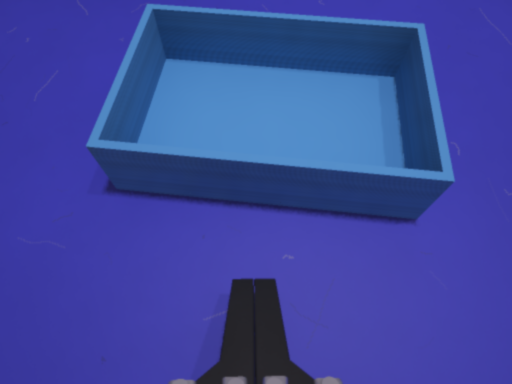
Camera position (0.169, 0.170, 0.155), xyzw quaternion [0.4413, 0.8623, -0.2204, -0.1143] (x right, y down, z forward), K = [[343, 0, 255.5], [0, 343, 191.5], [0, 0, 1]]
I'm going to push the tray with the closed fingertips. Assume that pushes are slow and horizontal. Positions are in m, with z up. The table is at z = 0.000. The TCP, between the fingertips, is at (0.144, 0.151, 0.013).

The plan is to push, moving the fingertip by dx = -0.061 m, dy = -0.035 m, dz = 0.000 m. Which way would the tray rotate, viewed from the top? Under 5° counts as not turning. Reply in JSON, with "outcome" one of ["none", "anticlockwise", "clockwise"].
{"outcome": "none"}
